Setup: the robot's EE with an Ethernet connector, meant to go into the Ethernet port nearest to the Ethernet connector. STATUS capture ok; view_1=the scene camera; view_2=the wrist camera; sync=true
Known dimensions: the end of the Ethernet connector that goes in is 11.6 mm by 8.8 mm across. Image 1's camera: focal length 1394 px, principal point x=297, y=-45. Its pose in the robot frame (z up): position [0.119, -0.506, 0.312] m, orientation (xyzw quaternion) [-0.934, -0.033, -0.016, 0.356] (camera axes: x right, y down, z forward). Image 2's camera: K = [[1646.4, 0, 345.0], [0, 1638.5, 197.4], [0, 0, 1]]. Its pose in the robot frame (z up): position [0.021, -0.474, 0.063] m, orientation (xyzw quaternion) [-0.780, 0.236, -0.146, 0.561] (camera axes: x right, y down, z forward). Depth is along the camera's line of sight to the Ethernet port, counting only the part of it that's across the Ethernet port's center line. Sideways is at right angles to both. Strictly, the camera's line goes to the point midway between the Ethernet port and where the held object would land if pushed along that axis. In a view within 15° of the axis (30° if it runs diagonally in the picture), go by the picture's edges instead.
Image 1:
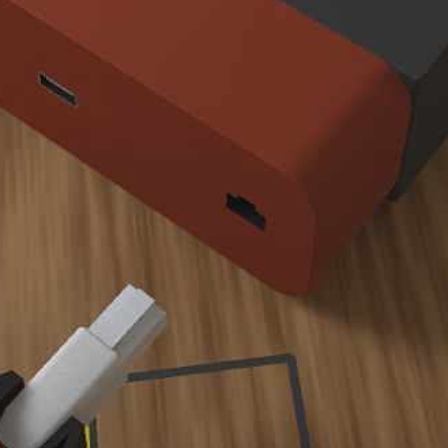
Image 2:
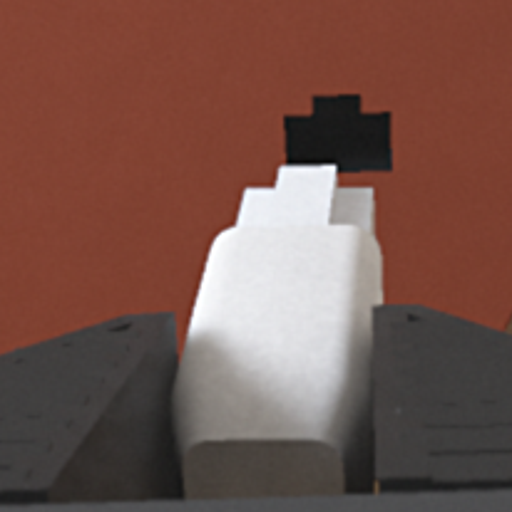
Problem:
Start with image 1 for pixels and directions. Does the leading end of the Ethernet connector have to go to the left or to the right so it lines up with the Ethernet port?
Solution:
Right
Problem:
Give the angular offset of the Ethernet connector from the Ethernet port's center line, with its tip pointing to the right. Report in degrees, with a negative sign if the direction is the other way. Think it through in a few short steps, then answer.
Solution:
Tip at x=149, y=303
30 mm back along its center line: x=60, y=402
If it were straight, that would be at x=63, y=401
The difference has a component of 2.4 px to the left
At about 4.48 px/mm, that's 2.4 / 4.48 = 0.5 mm
Its tail end leans asin(0.5 / 30) = 1° that way, so its tip points to the right
So: 1
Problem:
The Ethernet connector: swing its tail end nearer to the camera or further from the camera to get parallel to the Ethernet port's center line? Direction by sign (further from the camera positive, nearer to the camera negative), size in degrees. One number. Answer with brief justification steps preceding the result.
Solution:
Tip at x=149, y=303
30 mm back along its center line: x=60, y=402
If it were straight, that would be at x=63, y=401
The difference has a component of 3.8 px further from the camera
At about 1.24 px/mm, that's 3.8 / 1.24 = 3.1 mm
Its tail end leans asin(3.1 / 30) = 6° that way, so its tip points nearer to the camera
So: -6
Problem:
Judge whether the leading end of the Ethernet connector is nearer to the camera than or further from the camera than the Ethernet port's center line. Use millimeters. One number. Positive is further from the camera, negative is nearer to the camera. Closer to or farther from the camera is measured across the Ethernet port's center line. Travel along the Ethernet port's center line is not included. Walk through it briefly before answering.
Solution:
Image 1: tip at x=149, y=303, Ethernet port at x=245, y=212
Image 2: tip at x=311, y=220, Ethernet port at x=338, y=143
Let g be the gap along the axis, d the offset away from image 1's camera, and s the offset to the right in image 1
s ≈ -3.2 mm
In image 1 it looks 30.8 mm out along the axis: 0.9 g + 0.43 d = 30.8
In image 2 it looks 7.1 mm out along the axis: 0.3 g + 0.92 d + 0.26 s = 7.1
Solving: g = 35.7 mm, d = -3.0 mm
So: -3.0
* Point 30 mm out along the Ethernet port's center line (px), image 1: x=170, y=299
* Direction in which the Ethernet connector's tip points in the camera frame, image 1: [0.62, -0.62, 0.48]
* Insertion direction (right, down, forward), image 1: [0.58, -0.59, 0.57]
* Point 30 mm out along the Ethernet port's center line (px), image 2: x=336, y=236
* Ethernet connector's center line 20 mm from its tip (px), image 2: x=294, y=325
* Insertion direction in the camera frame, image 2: [0.00, -0.33, 0.94]
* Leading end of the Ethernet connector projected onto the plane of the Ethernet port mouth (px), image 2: x=318, y=112
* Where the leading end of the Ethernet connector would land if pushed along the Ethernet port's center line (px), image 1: x=239, y=200
